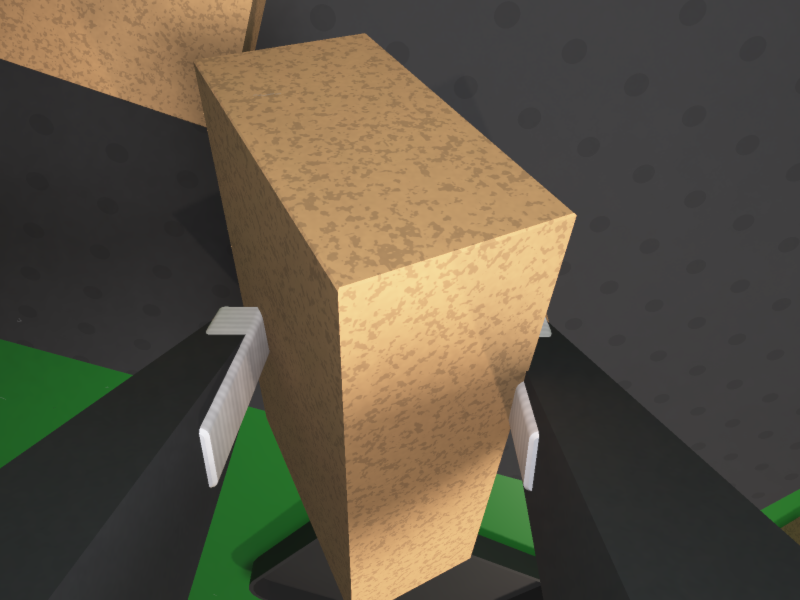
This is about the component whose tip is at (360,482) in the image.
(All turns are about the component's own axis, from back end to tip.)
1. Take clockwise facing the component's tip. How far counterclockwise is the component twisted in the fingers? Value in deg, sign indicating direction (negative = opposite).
-28
